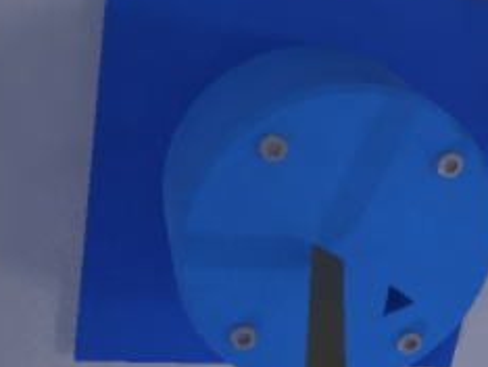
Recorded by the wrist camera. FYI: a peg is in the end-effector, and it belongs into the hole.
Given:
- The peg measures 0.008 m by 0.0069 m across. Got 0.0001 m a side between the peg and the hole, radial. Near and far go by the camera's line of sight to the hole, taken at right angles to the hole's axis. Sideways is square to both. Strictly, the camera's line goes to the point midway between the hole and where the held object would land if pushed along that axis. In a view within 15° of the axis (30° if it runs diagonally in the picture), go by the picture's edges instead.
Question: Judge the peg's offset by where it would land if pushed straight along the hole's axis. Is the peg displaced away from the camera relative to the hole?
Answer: No
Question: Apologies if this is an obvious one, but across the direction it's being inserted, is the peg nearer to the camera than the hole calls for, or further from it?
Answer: nearer
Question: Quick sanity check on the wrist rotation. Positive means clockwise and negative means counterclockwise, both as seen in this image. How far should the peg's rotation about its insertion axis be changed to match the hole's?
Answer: 9°
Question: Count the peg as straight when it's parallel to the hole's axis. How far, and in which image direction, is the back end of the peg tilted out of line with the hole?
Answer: 13° to the left
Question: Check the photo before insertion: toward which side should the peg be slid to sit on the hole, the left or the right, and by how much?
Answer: The right, 9.1 mm
